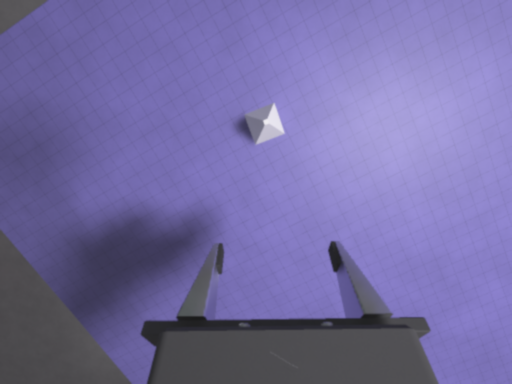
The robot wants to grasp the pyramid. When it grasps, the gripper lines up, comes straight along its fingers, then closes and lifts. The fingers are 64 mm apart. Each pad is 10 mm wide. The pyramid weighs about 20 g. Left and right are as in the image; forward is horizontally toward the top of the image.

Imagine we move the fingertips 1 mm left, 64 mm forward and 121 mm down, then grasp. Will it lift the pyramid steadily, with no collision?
No

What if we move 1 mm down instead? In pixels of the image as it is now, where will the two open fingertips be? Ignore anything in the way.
(223, 246) and (328, 244)

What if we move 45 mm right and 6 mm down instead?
(295, 242) and (397, 241)

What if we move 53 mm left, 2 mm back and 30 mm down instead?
(157, 230) and (244, 229)

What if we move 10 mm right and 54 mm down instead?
(245, 217) and (322, 215)

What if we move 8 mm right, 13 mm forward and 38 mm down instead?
(240, 208) and (325, 206)

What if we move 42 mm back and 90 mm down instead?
(237, 243) and (300, 242)

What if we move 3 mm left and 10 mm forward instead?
(218, 232) and (325, 230)

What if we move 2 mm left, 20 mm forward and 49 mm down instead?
(228, 195) and (309, 193)
